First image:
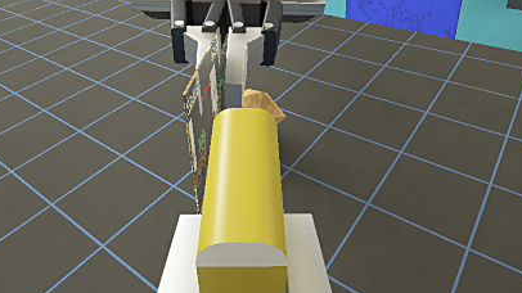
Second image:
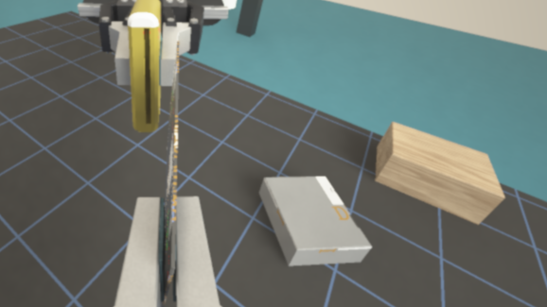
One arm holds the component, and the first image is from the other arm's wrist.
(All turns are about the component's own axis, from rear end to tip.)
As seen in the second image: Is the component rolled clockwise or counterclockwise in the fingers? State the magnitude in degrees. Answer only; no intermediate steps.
5° clockwise

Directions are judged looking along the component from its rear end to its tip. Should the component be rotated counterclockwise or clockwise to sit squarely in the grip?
Counterclockwise

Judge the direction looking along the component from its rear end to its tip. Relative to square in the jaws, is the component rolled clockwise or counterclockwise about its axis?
Clockwise
